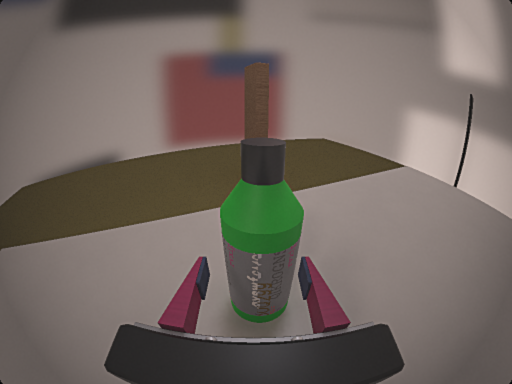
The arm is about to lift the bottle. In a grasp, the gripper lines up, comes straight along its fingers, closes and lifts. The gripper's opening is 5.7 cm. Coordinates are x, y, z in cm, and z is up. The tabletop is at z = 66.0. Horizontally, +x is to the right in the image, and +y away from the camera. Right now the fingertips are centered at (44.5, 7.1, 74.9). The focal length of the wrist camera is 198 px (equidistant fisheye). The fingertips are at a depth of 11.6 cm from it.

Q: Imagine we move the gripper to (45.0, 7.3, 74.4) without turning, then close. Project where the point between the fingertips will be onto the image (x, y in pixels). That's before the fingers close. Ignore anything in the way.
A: (260, 270)

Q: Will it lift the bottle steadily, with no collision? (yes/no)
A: no
